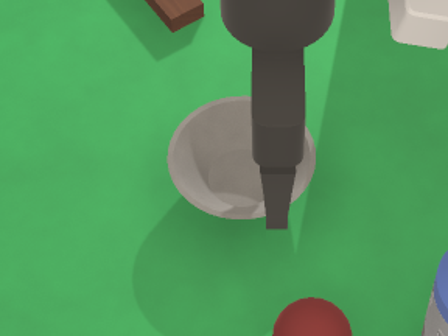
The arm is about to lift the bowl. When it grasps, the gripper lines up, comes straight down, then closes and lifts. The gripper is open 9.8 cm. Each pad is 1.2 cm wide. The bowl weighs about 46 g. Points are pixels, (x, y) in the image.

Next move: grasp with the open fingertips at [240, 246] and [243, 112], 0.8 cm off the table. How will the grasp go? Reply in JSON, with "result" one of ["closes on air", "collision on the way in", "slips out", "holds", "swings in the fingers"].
{"result": "holds"}
